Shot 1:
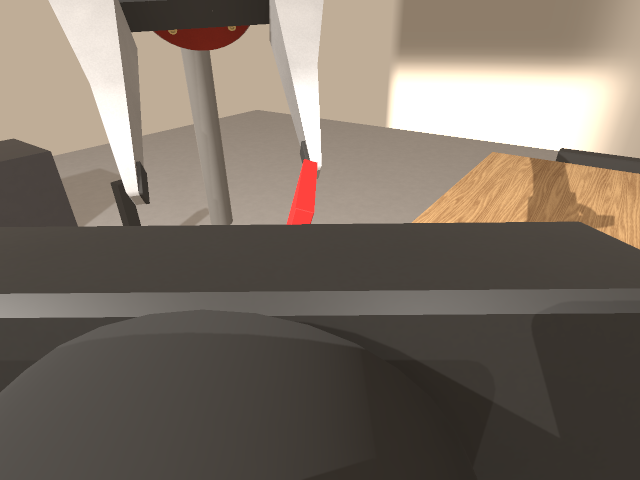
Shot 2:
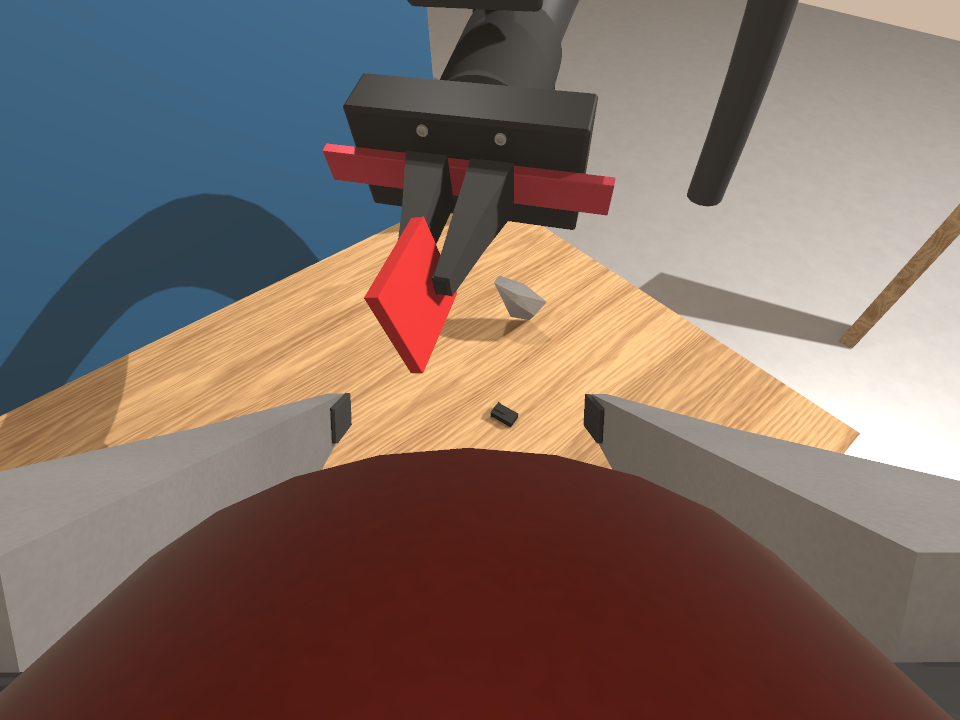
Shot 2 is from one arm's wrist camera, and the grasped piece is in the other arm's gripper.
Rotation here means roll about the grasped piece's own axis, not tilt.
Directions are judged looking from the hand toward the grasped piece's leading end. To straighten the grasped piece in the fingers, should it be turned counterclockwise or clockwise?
Counterclockwise
